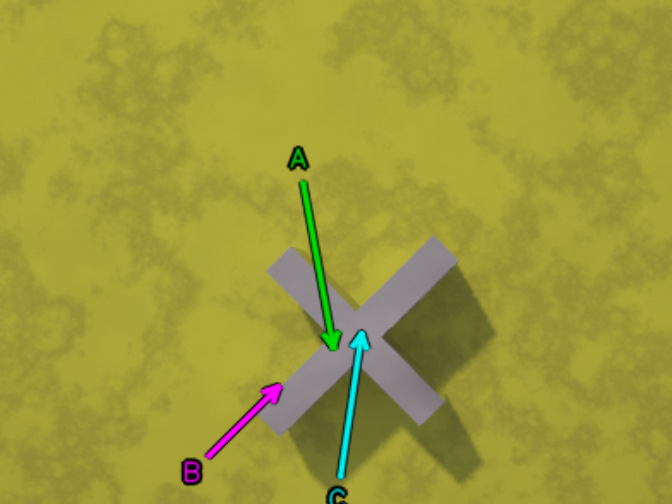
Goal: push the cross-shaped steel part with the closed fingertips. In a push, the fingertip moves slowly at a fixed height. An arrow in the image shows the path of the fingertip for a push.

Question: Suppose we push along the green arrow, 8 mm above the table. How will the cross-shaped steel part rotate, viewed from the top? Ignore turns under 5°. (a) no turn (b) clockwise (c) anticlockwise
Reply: c
